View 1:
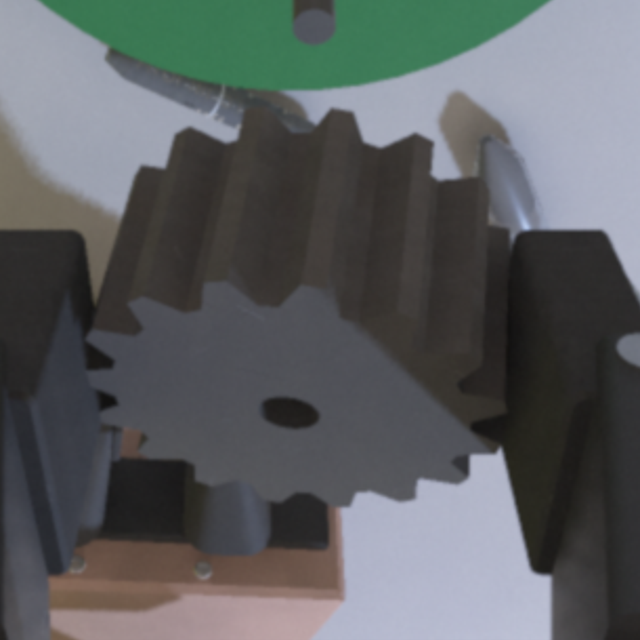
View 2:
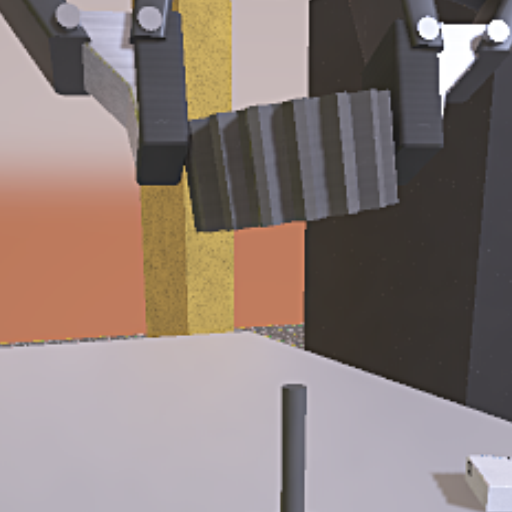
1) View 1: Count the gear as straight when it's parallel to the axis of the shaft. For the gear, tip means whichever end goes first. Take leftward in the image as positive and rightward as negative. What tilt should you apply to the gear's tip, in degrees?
8°
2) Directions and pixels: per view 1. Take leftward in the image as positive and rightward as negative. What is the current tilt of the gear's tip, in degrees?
-8°
